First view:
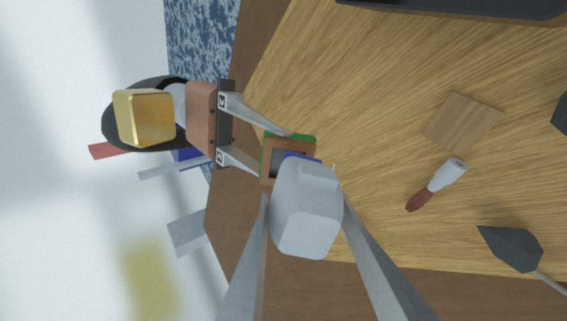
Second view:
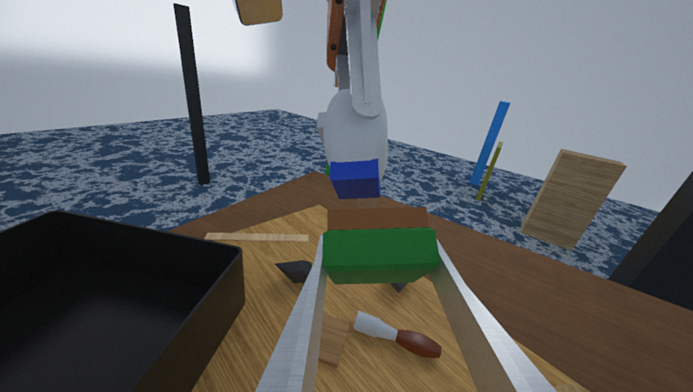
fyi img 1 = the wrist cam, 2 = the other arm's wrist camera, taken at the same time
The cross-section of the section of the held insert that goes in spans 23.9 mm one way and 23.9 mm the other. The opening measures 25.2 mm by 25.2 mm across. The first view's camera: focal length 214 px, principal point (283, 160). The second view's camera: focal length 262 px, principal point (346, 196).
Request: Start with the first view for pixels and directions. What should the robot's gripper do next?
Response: Swing the held insert's back end 2° toward the viewer, pivoting on its leading end. Roll it 7° anticlockwise, as seen from its back end. Shift the held insert 7.6 mm to the left and 5.0 mm away from the viewer. Then slide it straight in.

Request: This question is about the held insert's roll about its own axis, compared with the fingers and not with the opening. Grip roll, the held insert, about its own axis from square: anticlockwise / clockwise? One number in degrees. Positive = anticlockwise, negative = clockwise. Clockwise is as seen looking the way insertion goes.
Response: -18

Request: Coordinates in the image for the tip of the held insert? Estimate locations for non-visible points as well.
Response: (298, 170)

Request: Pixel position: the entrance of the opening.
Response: (286, 165)

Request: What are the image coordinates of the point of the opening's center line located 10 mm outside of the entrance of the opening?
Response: (287, 170)

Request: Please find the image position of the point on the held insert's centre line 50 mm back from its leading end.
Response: (305, 220)

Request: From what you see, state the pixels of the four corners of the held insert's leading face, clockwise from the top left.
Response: (286, 150), (319, 159), (308, 187), (277, 180)

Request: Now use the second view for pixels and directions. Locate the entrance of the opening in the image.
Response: (373, 224)

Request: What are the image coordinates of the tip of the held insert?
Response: (356, 189)

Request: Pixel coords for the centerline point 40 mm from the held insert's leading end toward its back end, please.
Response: (357, 128)

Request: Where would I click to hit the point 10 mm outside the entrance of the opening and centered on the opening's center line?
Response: (372, 204)

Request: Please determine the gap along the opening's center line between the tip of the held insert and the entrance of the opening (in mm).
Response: 21.4 mm

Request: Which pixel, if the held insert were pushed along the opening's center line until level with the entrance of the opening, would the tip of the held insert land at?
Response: (358, 228)

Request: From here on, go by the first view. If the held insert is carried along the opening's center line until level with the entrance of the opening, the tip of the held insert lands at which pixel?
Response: (295, 158)

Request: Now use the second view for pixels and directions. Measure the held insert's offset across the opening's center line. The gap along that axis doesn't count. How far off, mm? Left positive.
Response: 7.3 mm

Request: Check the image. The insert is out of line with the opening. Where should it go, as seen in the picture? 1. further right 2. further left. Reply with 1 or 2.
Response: 1

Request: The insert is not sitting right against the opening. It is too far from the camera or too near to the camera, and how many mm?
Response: Too far from the camera, by 5.5 mm.
